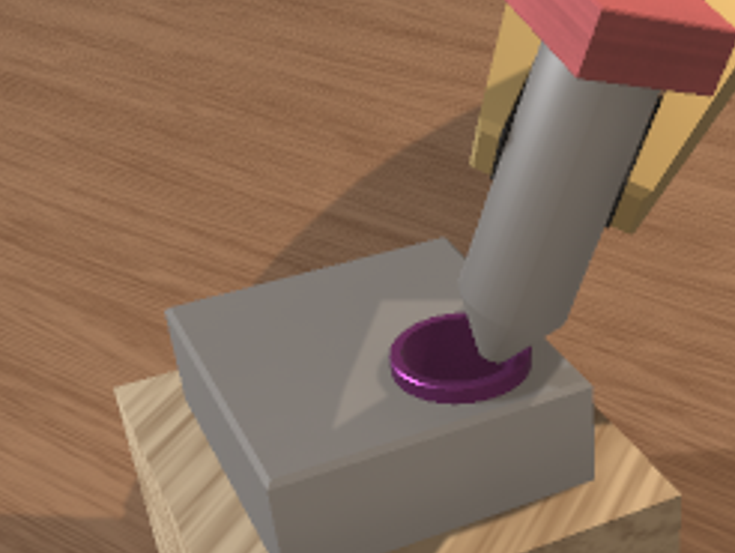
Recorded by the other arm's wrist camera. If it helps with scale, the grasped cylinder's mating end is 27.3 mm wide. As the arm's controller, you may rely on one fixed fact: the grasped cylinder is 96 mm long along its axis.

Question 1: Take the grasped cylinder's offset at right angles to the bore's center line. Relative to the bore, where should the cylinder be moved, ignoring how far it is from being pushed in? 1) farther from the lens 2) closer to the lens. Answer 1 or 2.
1

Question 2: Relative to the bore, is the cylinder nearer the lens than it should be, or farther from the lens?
Nearer

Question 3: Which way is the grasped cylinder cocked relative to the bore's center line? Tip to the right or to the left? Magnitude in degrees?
left, 21°

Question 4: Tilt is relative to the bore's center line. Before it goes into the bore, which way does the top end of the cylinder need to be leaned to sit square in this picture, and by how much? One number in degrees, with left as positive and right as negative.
21°

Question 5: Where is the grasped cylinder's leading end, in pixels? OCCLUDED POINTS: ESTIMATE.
[492, 353]

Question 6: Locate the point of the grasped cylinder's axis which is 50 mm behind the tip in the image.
[559, 175]

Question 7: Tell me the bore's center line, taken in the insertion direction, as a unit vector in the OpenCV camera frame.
[0.01, 0.80, 0.60]

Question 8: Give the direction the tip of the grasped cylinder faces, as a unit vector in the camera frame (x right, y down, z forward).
[-0.34, 0.76, 0.56]

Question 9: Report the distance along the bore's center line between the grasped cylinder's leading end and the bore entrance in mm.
3.5 mm

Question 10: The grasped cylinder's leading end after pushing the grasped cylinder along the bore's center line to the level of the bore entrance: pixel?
[493, 365]

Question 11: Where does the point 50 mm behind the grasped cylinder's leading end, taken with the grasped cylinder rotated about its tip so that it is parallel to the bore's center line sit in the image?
[480, 163]
